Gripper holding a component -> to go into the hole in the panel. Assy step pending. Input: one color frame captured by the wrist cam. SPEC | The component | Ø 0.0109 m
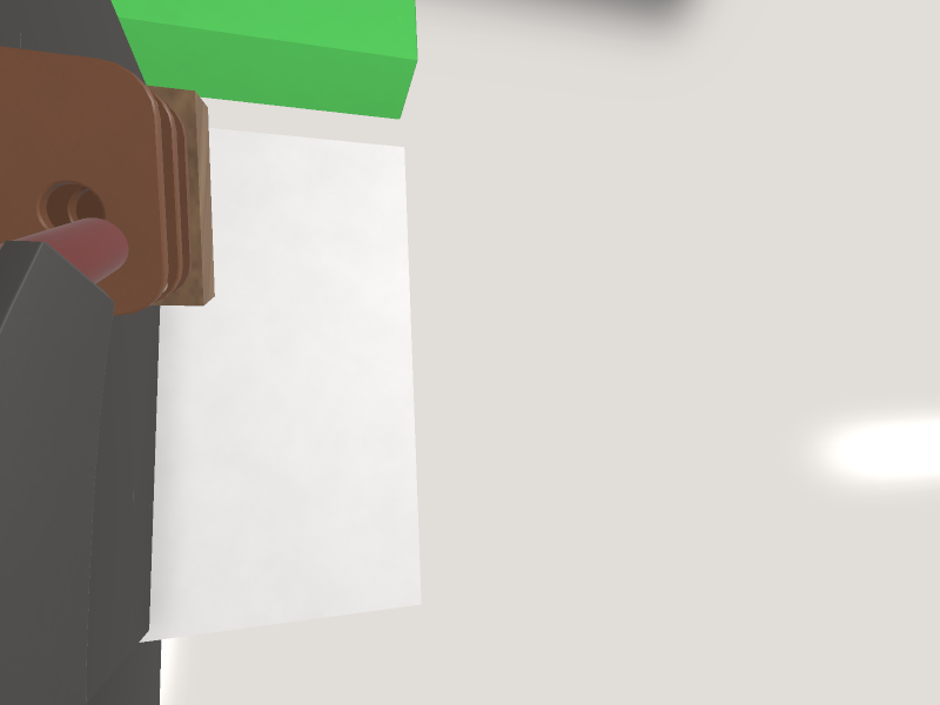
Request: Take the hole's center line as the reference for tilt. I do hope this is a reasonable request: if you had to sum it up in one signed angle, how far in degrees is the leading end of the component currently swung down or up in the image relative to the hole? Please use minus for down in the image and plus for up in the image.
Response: +6°
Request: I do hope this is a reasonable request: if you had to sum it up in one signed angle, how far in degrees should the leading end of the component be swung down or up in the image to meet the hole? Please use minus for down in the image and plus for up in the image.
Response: -6°
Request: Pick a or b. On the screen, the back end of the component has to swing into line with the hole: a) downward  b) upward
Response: b
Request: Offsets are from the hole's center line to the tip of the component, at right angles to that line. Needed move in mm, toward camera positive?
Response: -7.3 mm
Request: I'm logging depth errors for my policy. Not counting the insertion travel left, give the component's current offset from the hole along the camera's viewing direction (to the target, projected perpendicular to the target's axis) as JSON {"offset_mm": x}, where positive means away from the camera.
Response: {"offset_mm": -7.3}
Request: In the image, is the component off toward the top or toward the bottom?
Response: Bottom
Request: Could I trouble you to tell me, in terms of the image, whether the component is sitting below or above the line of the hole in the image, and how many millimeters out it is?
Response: Below, 6.8 mm
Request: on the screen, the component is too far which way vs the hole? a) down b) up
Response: a
